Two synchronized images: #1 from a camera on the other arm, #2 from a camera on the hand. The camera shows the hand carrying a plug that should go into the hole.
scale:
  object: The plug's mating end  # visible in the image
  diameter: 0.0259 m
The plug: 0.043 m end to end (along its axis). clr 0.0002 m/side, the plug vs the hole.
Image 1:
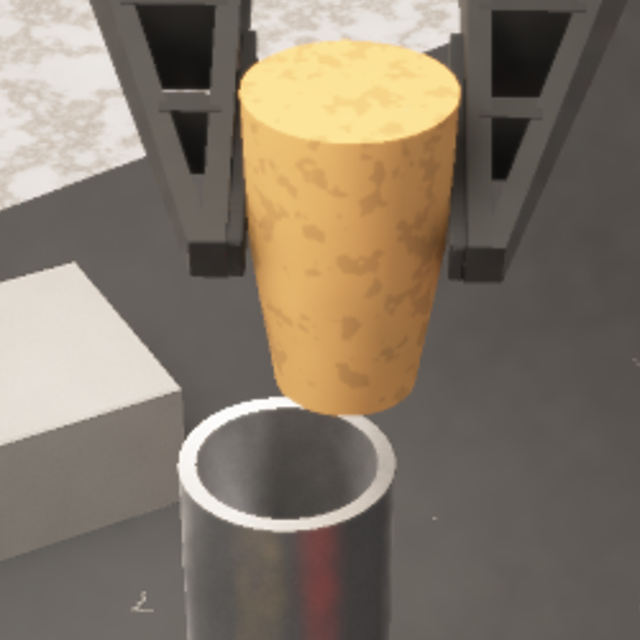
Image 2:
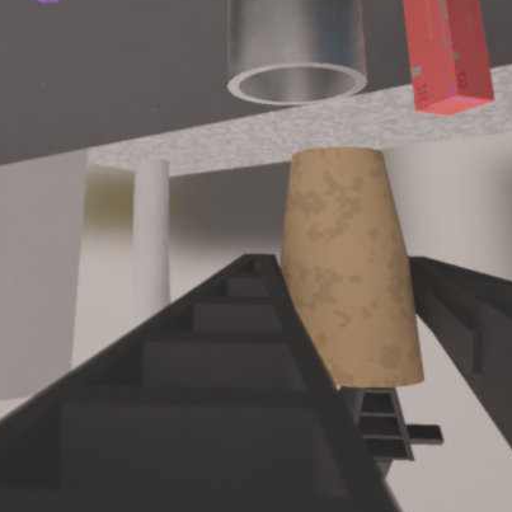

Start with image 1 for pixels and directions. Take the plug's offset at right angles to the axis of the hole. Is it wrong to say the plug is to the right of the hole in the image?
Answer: No
